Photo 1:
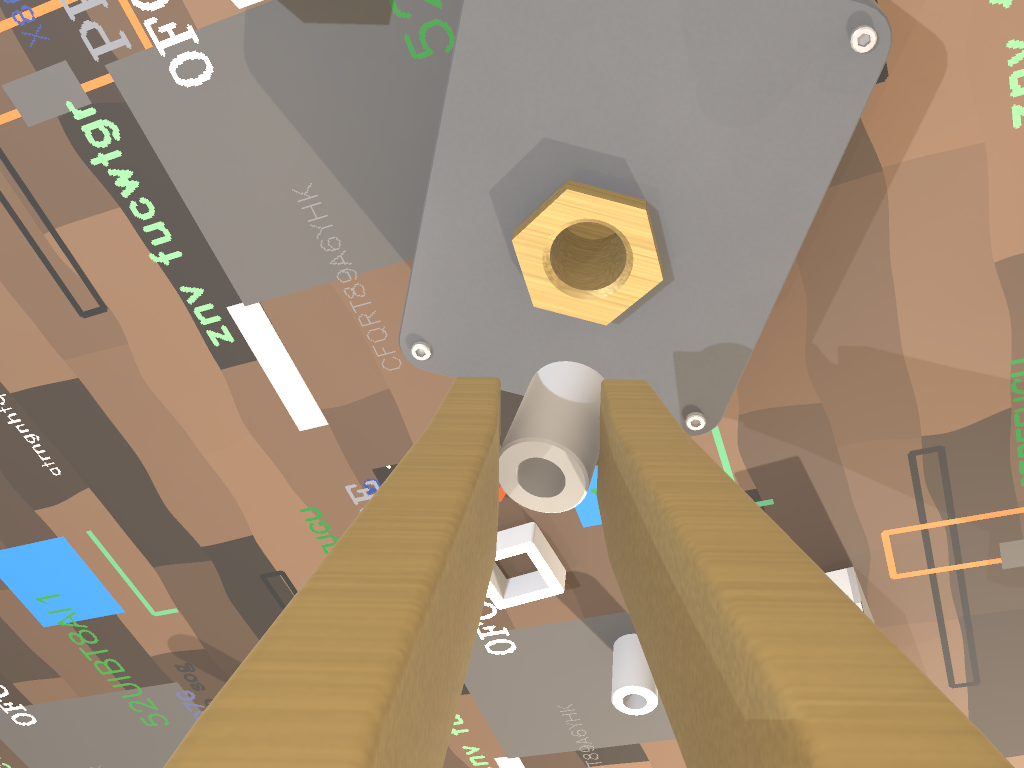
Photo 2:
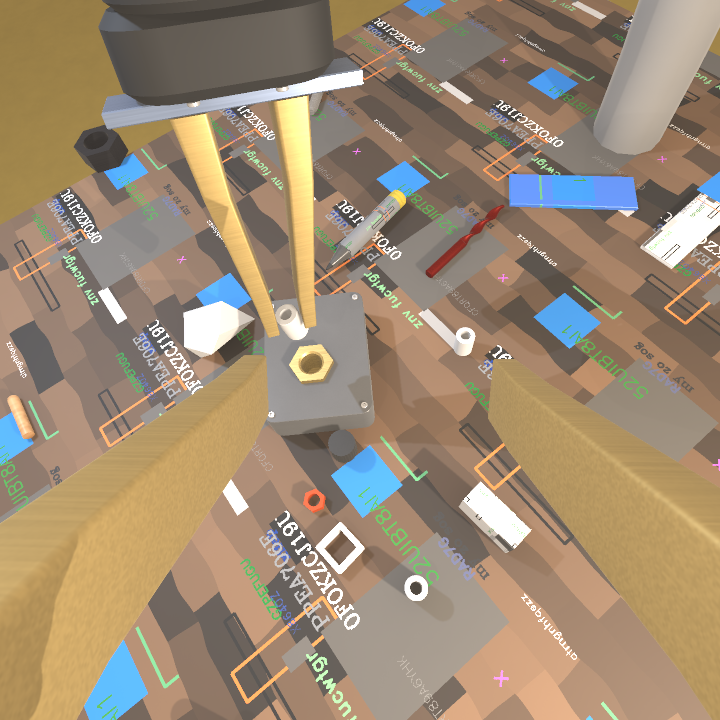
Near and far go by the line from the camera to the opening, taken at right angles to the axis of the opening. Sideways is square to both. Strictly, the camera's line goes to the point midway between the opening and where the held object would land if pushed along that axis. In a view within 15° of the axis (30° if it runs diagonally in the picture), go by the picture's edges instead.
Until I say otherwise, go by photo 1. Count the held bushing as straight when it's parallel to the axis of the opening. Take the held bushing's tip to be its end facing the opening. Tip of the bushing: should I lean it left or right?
Left.
